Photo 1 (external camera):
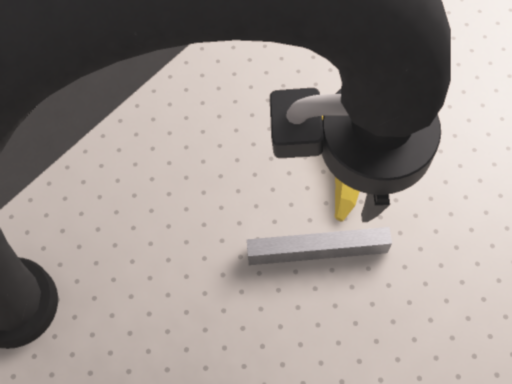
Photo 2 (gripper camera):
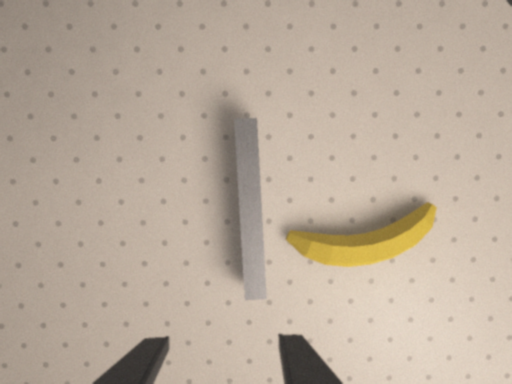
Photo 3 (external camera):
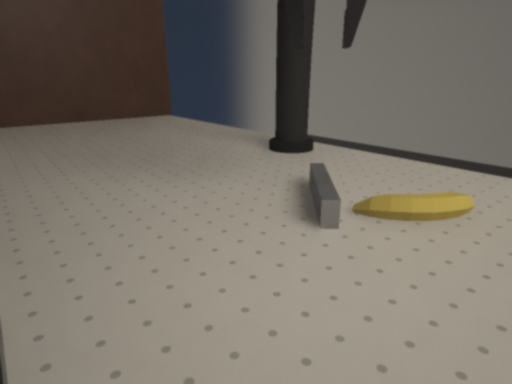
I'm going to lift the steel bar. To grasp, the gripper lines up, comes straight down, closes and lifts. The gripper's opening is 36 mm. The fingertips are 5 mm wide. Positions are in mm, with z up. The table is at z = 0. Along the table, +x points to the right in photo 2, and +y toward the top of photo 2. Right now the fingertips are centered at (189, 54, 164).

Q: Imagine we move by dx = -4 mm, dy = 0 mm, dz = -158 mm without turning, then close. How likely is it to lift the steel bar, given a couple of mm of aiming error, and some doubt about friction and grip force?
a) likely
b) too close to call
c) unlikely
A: c
